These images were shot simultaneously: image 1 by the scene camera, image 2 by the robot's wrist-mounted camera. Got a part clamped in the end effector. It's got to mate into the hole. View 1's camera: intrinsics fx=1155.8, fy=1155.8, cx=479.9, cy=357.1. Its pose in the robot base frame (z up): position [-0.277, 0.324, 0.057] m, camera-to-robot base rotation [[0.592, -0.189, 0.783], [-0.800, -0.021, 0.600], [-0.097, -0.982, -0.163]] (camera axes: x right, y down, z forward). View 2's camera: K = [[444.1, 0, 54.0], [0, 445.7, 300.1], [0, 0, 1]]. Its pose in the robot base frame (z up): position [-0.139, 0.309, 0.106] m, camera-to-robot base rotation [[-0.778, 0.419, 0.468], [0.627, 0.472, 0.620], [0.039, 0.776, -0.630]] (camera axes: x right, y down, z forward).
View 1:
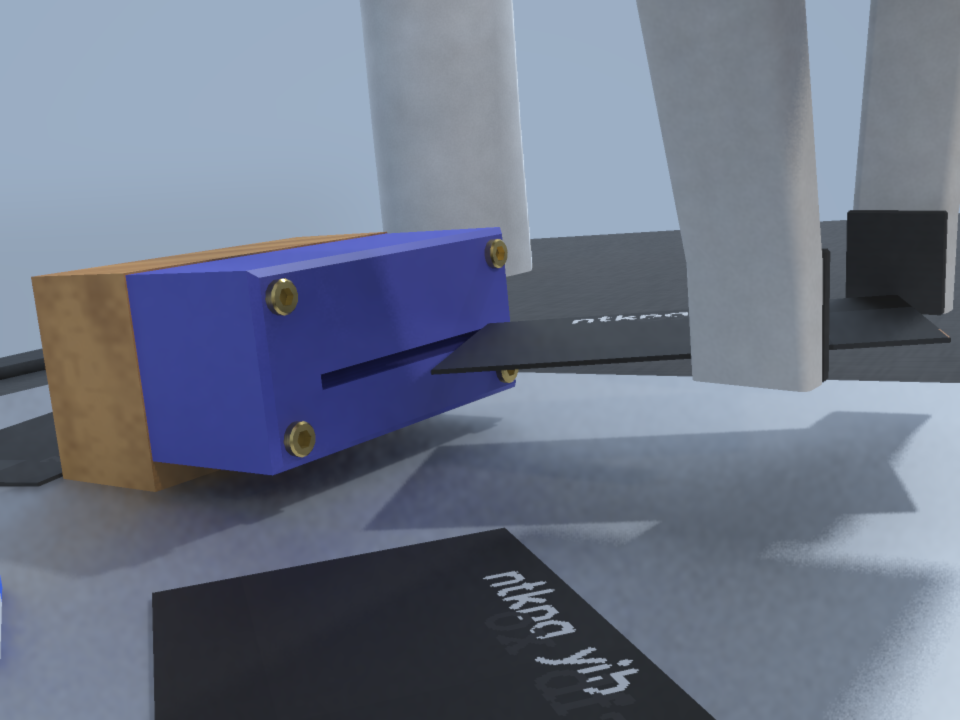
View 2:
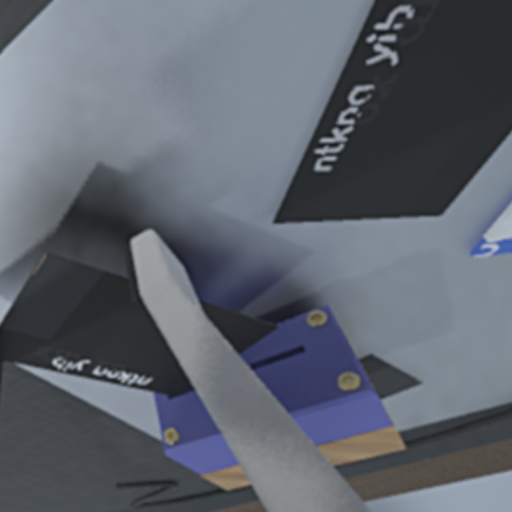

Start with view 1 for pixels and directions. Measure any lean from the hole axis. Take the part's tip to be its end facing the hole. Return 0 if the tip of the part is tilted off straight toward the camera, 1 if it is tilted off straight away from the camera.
0
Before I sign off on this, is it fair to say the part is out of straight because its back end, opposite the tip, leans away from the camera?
Yes
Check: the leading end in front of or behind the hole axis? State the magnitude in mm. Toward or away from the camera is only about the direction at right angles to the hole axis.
in front, 2 mm
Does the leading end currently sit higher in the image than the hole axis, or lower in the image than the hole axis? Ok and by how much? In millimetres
higher, 2 mm
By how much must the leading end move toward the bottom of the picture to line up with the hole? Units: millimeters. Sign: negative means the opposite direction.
+2
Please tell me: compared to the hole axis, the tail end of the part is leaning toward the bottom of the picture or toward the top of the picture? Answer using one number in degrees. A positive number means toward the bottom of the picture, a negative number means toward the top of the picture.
-5
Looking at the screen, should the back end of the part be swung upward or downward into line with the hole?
downward
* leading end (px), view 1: (462, 346)
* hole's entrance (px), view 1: (417, 354)
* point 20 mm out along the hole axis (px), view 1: (495, 356)
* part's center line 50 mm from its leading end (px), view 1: (720, 329)
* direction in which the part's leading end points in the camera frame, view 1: [-0.98, 0.06, 0.21]
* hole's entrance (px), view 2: (231, 374)
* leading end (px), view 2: (222, 365)
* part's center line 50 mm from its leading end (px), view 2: (108, 336)
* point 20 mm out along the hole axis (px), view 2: (210, 354)
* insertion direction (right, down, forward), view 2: [0.63, 0.47, 0.62]
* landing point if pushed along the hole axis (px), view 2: (235, 378)
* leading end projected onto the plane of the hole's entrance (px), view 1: (412, 345)
